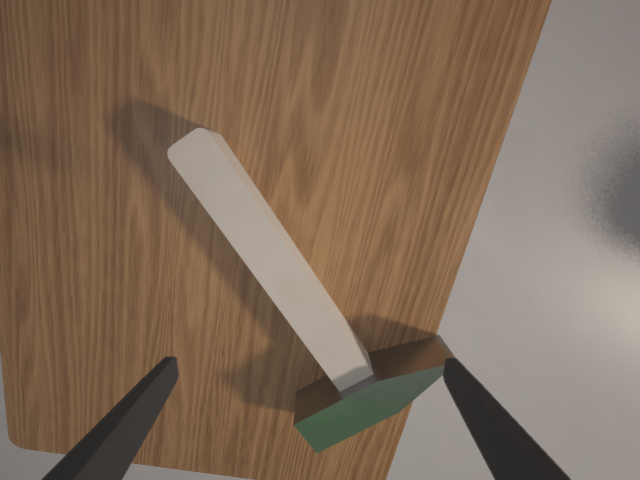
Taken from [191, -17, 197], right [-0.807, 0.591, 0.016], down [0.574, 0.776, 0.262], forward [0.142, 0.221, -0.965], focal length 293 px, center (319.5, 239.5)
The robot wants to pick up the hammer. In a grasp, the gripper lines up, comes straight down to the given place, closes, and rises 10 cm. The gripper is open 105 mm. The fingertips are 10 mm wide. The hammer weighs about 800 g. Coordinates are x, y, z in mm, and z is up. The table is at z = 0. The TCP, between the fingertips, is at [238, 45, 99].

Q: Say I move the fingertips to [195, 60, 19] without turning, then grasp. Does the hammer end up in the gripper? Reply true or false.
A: false

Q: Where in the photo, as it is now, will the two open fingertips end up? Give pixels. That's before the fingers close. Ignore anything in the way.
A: [298, 263] and [460, 265]

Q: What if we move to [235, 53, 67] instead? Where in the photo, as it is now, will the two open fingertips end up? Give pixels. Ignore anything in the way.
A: [222, 331] and [431, 333]

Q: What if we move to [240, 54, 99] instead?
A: [191, 384] and [452, 385]

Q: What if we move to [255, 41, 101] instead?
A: [135, 385] and [403, 386]

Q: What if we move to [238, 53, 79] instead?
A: [208, 348] and [434, 349]
